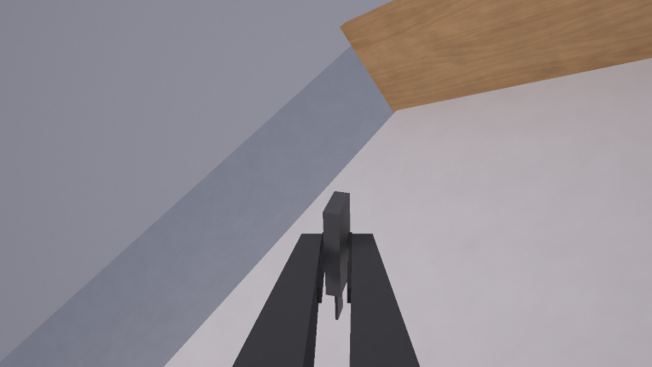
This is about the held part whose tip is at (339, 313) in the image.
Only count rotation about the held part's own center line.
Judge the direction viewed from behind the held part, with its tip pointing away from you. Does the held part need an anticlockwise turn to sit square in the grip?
yes
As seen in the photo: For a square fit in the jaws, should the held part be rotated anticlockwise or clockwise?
anticlockwise
